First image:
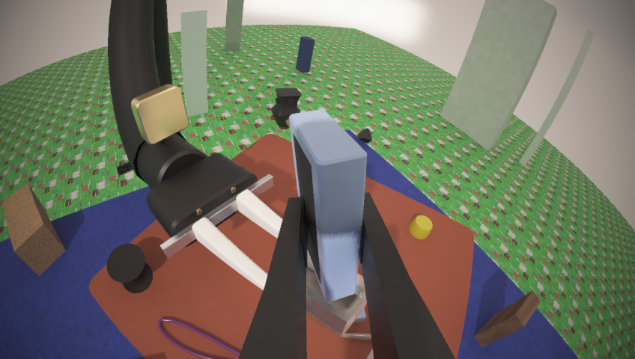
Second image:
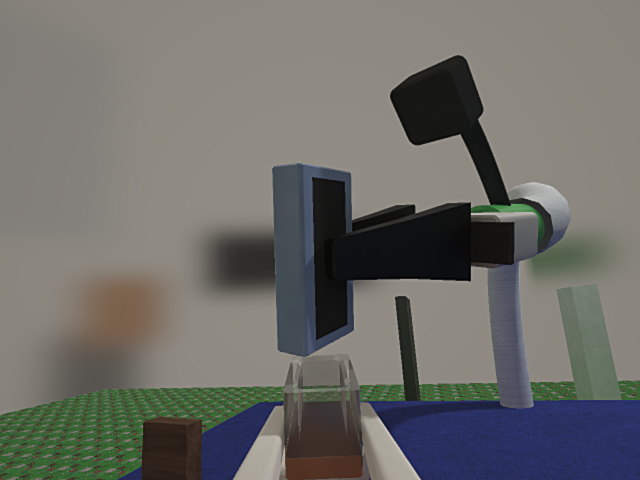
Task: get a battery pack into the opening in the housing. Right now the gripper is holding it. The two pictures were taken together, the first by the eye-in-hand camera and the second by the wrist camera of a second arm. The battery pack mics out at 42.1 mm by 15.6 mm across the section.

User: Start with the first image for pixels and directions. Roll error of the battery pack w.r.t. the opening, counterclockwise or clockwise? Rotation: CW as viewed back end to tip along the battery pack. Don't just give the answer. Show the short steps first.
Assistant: Across its tip, its midline runs from (315, 270) to (340, 262)
Matched to the opening, that would run from (319, 275) to (335, 258)
So it's rolled about 35° clockwise
Final answer: clockwise
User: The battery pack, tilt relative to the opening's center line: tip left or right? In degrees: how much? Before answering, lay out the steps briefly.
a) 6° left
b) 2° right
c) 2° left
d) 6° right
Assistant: Tip at (328, 266)
50 mm back along its center line: (324, 192)
If it were straight, that would be at (337, 197)
The difference has a component of 13.4 px left
At about 2.52 px/mm, that's 13.4 / 2.52 = 5.3 mm
Its back end leans asin(5.3 / 50) = 6° that way, so its tip points right
Final answer: d
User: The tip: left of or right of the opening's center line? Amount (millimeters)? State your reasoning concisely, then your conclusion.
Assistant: Tip at (328, 266), opening at (322, 276)
Gap along the axis ≈ 12.6 mm
Pushed straight in, it lands at (326, 278)
Its miss has a component of 4.5 px right
Scale that way ≈ 1.76 px/mm
Offset = 4.5 / 1.76 = 2.6 mm
Final answer: right, 2.6 mm
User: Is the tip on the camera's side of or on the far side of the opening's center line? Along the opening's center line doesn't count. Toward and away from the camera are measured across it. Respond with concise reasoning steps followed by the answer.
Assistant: The first image: tip at (328, 266), opening at (322, 276)
The second image: tip at (318, 340), opening at (320, 370)
Let g be the gap along the axis, d the offset away from the first image's camera, and s the offset to the right in the first image
s ≈ 2.6 mm
In the first image it looks 5.6 mm out along the axis: 0.5 g + 0.86 d - 0.01 s = 5.6
In the second image it looks 12.9 mm out along the axis: 0.96 g - 0.14 d + 0.23 s = 12.9
Solving: g = 12.7 mm, d = -0.8 mm
Final answer: camera's side
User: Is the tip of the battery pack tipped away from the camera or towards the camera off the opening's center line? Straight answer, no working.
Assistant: towards
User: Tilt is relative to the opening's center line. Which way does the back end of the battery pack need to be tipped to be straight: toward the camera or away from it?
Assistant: The back end needs to be tipped toward the camera.
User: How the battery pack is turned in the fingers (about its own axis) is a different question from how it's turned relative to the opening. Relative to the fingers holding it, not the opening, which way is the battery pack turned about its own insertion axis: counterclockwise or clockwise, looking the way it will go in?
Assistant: Counterclockwise
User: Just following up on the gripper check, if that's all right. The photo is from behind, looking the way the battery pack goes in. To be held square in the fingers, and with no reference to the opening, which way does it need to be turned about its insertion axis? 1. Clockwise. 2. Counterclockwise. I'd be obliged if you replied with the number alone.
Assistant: 1
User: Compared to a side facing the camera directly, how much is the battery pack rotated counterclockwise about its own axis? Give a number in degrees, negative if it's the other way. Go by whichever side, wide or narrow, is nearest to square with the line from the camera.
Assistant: 17
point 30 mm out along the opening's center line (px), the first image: (325, 245)
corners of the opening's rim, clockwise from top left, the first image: (281, 265), (302, 245), (364, 286), (345, 310)
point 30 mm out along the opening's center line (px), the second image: (318, 302)
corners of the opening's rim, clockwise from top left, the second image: (301, 357), (339, 356), (346, 386), (296, 388)
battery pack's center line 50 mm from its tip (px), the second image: (316, 230)
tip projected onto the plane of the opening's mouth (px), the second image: (319, 368)
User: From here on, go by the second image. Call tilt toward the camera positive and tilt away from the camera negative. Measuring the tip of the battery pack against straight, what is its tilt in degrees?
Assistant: -7°
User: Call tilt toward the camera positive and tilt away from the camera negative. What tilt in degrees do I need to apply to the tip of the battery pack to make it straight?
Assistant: +7°
